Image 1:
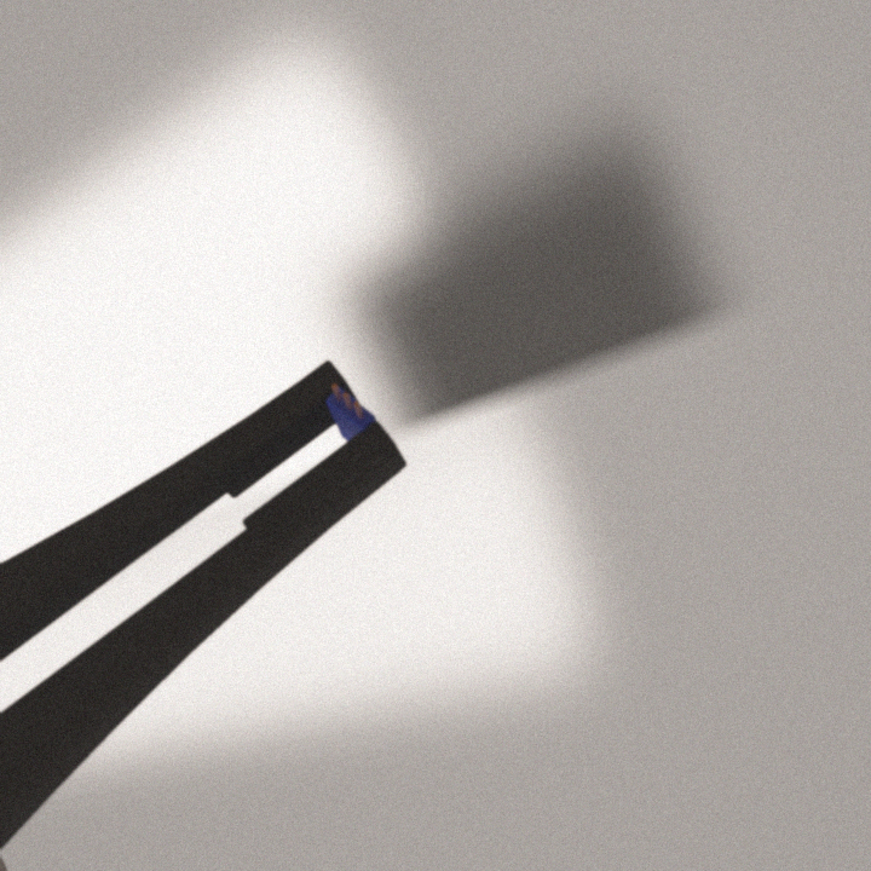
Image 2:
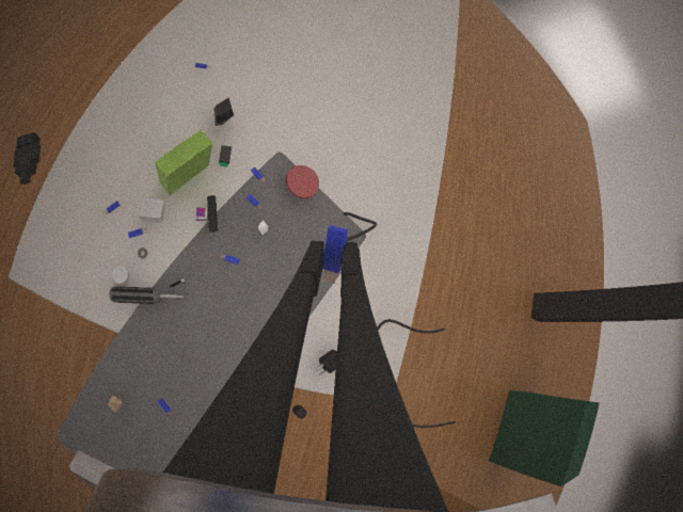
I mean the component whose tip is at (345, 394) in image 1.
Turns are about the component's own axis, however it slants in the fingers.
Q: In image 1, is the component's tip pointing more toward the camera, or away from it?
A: toward
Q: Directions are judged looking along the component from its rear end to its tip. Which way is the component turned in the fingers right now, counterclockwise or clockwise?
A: clockwise
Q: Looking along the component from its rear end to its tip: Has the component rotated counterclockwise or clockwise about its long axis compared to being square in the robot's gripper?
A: clockwise
